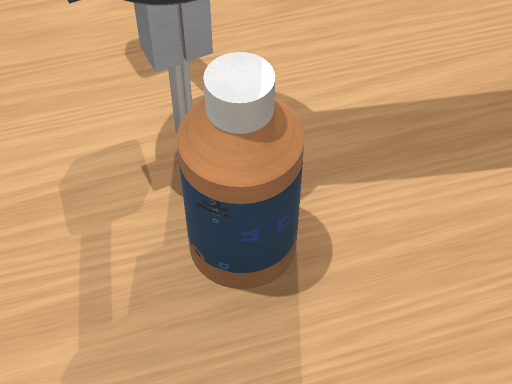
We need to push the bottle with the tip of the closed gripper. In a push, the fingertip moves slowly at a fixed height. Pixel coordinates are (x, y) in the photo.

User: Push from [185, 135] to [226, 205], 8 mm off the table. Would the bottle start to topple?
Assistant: No
